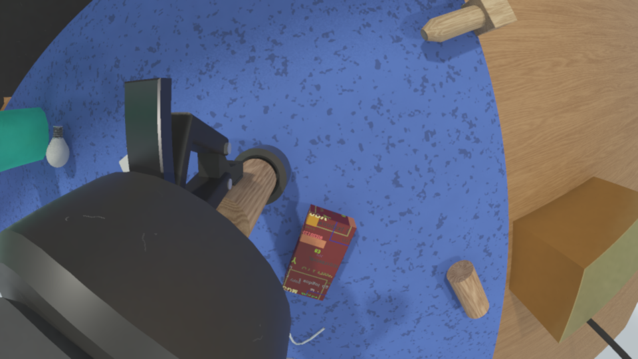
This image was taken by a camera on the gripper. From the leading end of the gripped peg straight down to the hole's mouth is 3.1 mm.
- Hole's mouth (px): [257, 177]
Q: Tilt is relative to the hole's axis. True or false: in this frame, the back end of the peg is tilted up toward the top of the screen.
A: False
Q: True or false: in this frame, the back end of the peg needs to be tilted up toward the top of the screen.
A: True
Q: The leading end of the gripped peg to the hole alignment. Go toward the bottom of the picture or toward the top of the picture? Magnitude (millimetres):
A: 0.2 mm down
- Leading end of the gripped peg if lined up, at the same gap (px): [256, 178]
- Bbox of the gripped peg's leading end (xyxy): [237, 158, 276, 197]
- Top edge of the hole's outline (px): [256, 157]
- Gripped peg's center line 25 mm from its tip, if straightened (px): [246, 187]
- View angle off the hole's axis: 19.3°
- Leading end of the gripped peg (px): [256, 178]
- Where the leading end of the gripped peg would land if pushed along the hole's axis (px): [257, 177]
